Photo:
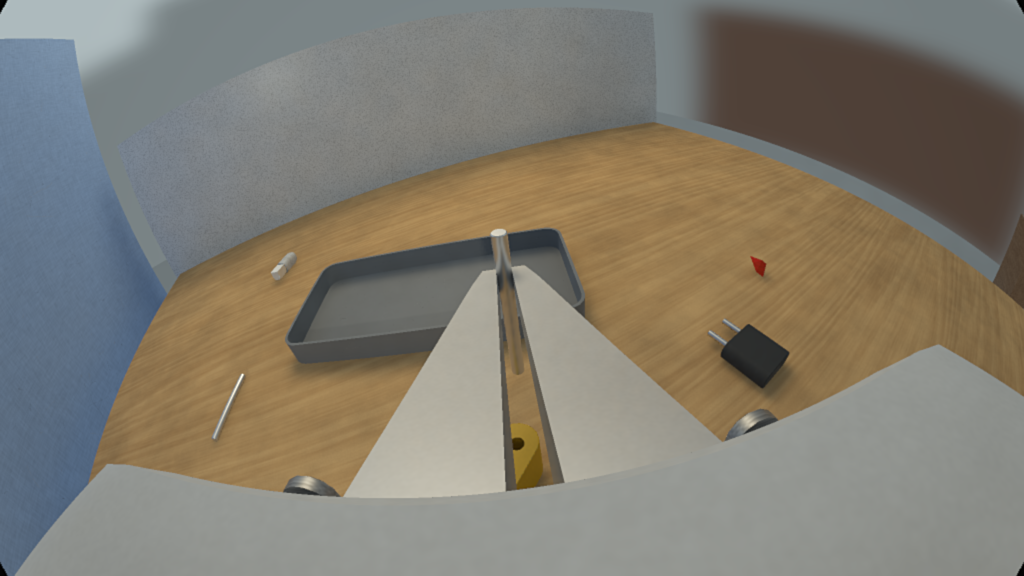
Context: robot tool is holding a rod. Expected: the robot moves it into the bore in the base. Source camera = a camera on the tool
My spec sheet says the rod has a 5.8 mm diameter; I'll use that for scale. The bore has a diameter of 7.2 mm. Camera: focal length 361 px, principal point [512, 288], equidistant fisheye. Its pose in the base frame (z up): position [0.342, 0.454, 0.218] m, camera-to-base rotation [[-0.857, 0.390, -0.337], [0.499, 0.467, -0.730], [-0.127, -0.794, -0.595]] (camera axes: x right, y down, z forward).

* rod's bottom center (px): [518, 370]
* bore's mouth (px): [516, 443]
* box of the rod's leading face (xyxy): [511, 365, 524, 375]
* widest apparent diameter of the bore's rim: 15 px
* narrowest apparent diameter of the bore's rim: 13 px
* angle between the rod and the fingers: 71 degrees
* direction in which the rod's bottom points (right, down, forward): [0.11, 0.80, 0.59]
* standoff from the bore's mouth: 27 mm
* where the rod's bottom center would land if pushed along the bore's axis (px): [524, 403]
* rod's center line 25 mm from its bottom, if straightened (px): [511, 331]
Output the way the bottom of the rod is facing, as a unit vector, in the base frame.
[0.03, 0.00, -1.00]
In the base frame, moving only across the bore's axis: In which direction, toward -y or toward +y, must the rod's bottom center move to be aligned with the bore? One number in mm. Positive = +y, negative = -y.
+18
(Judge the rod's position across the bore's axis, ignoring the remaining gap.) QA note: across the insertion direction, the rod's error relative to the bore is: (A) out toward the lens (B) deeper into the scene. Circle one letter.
B
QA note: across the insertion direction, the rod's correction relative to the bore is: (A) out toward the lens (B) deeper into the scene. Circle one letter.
A
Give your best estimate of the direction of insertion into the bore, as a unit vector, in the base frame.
[0.00, 0.00, -1.00]
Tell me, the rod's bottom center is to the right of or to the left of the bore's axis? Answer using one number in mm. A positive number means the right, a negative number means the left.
+8
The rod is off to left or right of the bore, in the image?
Right
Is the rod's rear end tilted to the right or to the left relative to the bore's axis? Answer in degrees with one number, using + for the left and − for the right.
-1
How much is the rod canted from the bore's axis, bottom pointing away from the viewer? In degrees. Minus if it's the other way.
-1
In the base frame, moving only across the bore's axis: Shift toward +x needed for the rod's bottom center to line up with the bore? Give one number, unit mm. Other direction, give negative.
+15
